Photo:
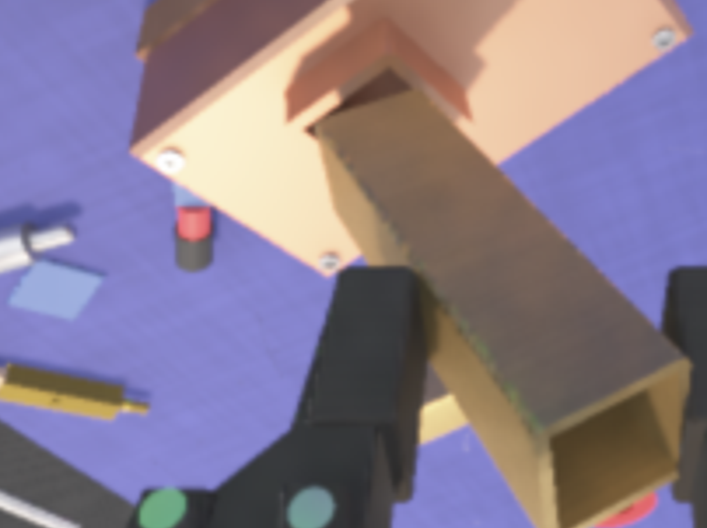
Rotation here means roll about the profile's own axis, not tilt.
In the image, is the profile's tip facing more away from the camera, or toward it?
Away
